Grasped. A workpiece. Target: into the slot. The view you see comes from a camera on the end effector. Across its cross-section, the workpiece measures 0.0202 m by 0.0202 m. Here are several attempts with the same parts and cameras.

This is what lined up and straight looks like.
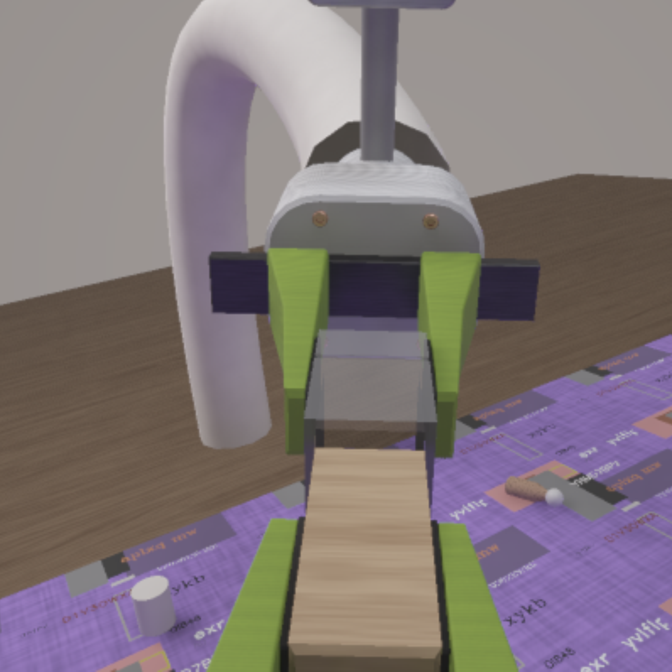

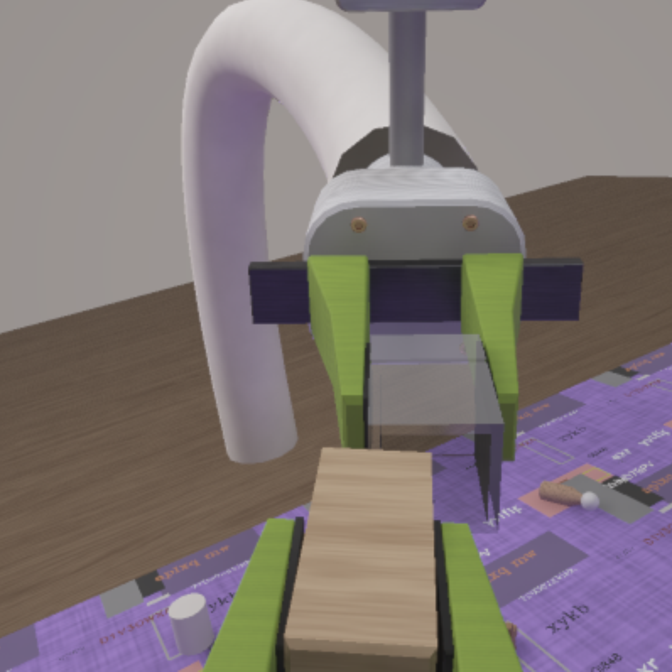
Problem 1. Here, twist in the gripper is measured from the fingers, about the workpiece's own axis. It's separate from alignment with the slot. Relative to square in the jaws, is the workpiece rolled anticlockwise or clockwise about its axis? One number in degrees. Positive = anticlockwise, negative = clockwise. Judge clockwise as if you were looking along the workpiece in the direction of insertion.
0
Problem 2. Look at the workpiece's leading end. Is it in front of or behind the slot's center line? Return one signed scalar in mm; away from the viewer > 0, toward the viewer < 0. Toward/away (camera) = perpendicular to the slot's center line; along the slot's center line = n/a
1

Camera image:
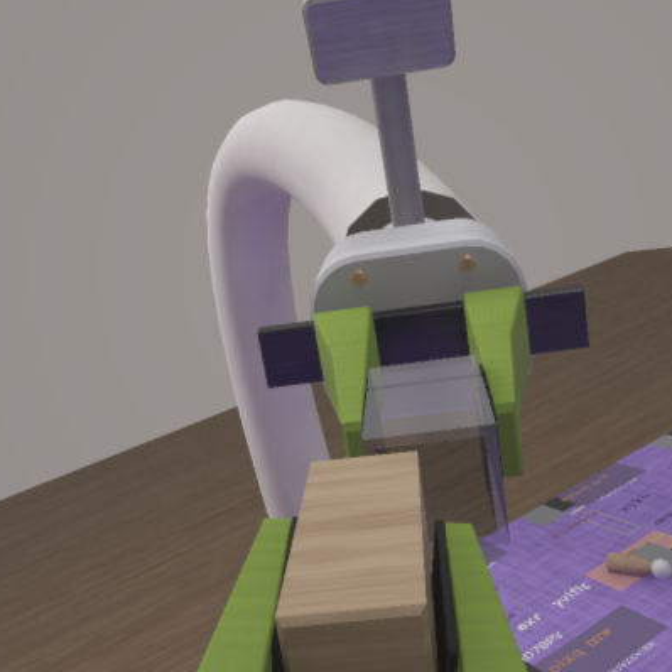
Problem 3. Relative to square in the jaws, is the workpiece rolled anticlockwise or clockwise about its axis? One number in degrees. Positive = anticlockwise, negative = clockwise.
9
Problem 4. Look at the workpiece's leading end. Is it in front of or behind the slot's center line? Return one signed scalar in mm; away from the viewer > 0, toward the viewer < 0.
2

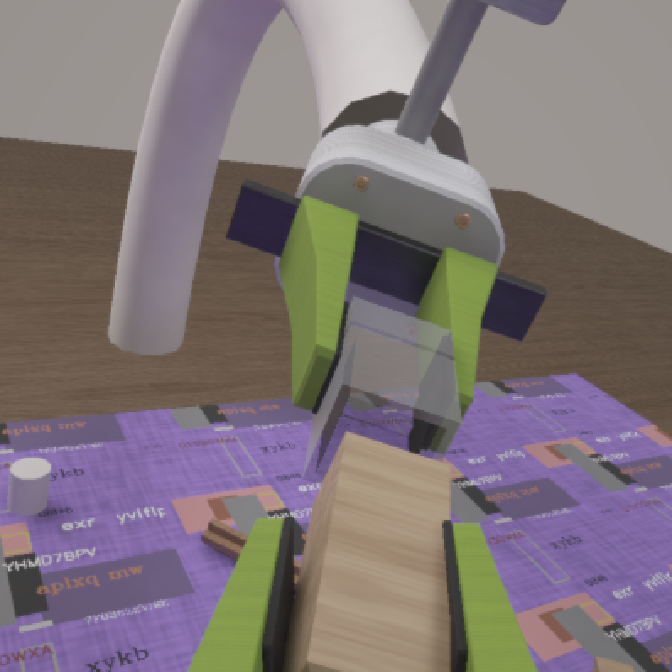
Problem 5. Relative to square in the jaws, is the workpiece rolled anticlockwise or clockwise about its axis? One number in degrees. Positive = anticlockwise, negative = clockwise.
-18
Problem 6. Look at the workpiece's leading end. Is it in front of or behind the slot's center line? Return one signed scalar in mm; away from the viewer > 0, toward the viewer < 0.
-2
